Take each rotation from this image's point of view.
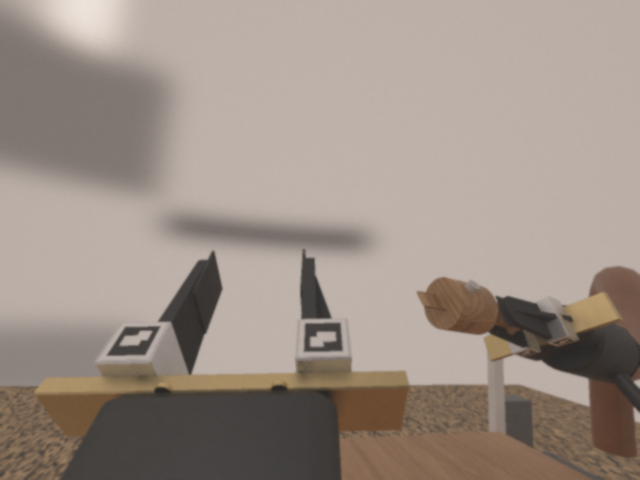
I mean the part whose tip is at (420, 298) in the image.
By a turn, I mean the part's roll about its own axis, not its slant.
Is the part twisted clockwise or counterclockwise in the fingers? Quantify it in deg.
counterclockwise, 16 deg
